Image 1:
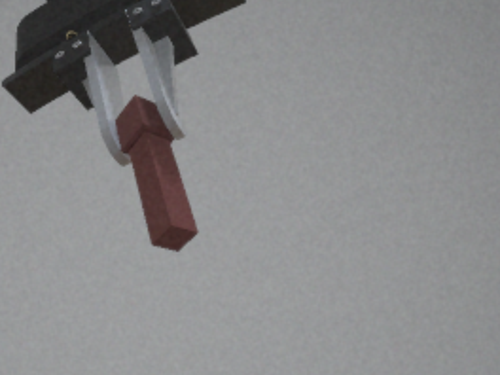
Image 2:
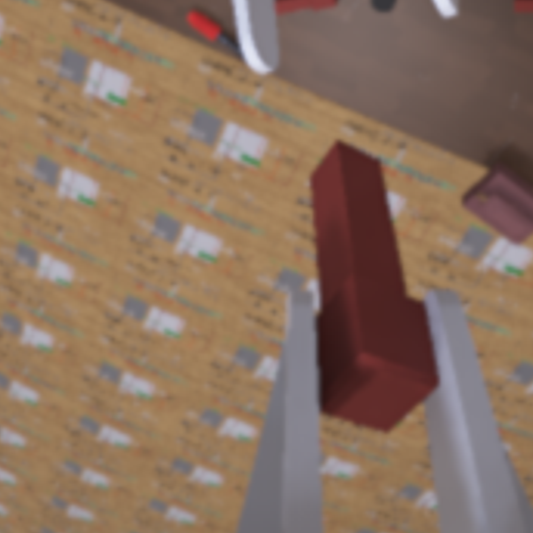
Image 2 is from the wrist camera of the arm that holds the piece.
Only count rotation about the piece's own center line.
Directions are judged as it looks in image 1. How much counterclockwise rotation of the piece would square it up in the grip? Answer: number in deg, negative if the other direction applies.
-28

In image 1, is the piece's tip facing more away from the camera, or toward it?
toward

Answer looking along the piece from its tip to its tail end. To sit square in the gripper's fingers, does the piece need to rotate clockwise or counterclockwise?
clockwise

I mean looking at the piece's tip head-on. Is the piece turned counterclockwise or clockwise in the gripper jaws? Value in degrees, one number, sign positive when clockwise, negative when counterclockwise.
-28

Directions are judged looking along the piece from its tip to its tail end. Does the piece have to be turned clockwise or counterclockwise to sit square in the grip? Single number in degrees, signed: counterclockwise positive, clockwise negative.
-28
